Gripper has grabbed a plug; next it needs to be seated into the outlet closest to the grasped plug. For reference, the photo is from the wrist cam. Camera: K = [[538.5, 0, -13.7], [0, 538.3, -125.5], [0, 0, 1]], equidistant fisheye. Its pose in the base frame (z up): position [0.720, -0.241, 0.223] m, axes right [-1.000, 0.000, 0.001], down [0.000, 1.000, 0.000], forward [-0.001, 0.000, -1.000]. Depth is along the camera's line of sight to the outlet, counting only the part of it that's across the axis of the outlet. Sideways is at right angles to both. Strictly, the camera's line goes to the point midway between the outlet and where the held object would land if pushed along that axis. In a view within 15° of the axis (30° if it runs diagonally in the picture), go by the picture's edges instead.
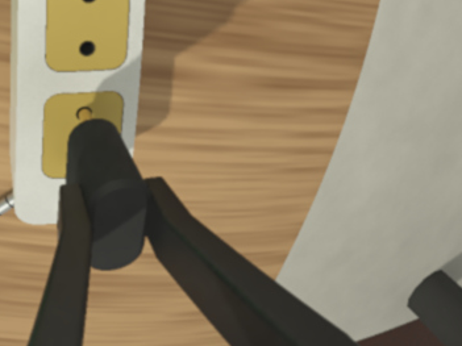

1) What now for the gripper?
It's lined up and straight, so slide it straight in.
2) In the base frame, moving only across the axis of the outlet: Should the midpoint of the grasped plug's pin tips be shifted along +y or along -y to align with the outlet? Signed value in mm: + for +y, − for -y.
+0.4
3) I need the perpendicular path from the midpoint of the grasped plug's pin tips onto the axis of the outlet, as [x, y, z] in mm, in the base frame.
[0.0, 0.4, 0.0]
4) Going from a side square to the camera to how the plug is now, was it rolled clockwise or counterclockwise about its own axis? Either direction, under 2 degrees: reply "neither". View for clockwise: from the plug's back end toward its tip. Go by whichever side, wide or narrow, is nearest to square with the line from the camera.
Clockwise
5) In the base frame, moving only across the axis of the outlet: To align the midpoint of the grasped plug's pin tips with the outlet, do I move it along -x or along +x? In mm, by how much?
0.0 mm
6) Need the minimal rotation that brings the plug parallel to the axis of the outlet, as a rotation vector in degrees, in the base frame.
[0, 0, 0]
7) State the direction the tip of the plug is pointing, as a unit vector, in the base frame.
[0.00, 0.00, -1.00]
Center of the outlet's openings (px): [82, 136]
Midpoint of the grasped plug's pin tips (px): [83, 137]
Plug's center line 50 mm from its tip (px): [112, 216]
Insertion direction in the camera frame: [0.00, 0.00, 1.00]
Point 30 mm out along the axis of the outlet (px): [98, 179]
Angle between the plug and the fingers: 0 degrees
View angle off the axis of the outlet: 30 degrees
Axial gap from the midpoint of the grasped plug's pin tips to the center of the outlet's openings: 1.0 mm
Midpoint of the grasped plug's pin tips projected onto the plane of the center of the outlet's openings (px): [82, 135]
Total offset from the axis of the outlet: 0.4 mm
